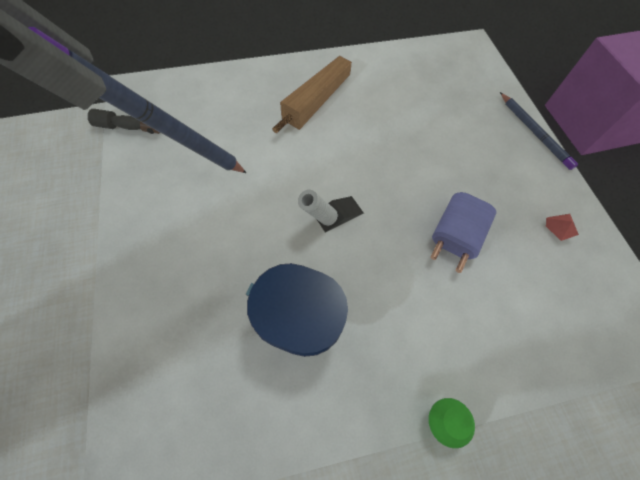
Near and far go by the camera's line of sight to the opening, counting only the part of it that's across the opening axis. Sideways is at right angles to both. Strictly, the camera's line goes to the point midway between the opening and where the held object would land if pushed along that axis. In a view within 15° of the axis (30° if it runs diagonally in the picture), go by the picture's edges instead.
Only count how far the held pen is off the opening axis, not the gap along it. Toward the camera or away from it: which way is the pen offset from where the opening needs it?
Away

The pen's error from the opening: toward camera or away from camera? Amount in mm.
Away from camera, 4 mm.

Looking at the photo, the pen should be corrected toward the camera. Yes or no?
Yes

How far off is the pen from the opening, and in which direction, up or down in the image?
8 mm down

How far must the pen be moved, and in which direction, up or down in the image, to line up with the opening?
8 mm up

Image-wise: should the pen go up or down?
Up

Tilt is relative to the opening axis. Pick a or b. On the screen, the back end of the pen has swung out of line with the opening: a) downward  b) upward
a

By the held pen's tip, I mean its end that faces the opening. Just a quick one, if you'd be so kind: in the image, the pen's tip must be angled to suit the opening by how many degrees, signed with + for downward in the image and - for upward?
+2°
